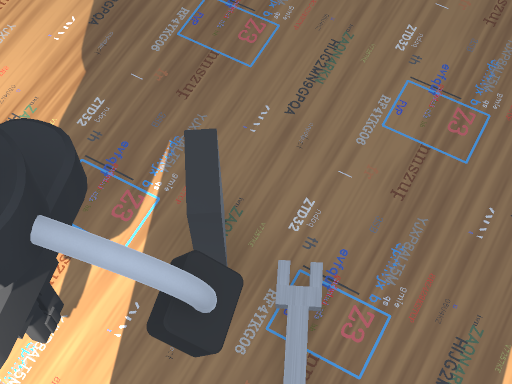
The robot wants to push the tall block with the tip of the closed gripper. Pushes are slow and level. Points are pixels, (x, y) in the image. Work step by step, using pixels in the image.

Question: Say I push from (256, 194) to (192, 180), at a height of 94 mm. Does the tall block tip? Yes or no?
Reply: Center of mass: (207, 210)
The push is 94 mm up, and the edge of the base is 11 mm past the center of mass.
Tipping takes table friction over about 0.1, and most tables have more.
Answer: Yes
